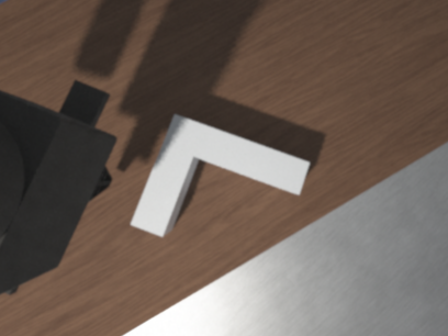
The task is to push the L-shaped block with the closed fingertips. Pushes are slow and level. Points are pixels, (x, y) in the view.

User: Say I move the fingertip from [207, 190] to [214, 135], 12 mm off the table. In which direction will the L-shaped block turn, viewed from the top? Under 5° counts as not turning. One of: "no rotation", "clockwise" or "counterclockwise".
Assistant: no rotation
